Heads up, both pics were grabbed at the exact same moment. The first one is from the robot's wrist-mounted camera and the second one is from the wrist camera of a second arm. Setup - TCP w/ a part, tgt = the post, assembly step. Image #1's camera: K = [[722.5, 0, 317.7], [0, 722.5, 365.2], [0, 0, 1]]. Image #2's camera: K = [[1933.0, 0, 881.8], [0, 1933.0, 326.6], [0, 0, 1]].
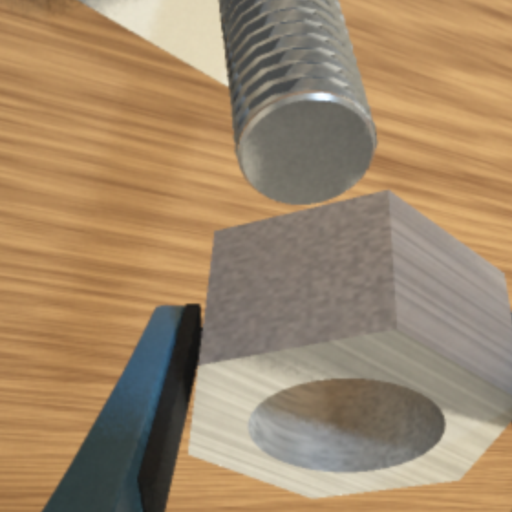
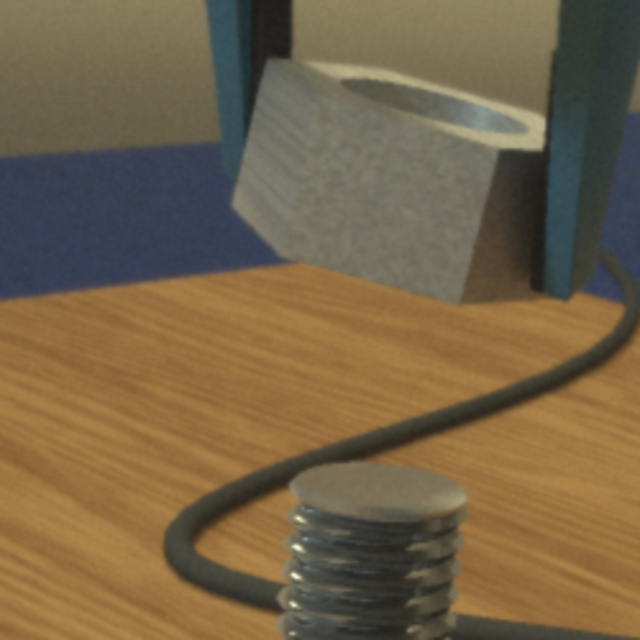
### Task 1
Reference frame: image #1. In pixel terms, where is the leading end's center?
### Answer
[344, 303]

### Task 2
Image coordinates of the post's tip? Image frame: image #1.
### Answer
[307, 156]

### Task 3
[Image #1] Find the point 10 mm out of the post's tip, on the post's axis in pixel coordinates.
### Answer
[318, 207]

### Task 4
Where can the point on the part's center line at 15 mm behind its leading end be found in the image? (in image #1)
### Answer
[346, 414]

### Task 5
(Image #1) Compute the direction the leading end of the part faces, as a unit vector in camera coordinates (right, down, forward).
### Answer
[0.01, -0.84, 0.55]

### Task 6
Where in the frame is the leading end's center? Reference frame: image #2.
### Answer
[398, 254]

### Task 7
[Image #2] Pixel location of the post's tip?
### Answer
[381, 484]

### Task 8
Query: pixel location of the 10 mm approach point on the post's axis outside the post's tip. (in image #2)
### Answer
[390, 397]

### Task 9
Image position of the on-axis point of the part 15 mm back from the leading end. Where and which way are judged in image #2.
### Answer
[431, 123]

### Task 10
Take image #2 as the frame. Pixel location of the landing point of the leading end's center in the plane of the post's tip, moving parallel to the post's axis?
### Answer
[374, 482]

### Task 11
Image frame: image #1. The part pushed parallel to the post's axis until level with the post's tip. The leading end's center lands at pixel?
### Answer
[314, 155]

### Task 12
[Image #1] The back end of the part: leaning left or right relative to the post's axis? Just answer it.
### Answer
left

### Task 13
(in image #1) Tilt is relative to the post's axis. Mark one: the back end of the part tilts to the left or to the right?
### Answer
left

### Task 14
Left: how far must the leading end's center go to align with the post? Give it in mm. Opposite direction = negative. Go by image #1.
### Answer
0.9
